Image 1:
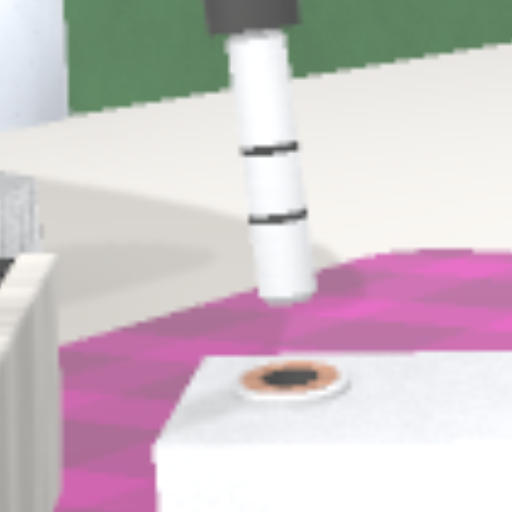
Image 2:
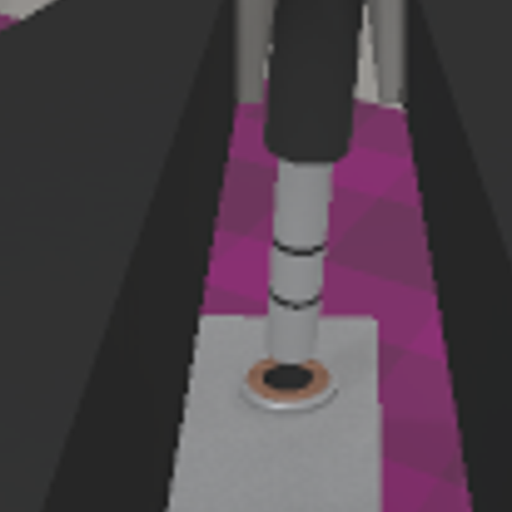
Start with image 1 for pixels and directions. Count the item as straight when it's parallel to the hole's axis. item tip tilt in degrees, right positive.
3
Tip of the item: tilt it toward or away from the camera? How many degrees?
Away, 8°
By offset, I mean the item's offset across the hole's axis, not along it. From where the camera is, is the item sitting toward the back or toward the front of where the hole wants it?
back
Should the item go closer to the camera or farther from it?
Closer
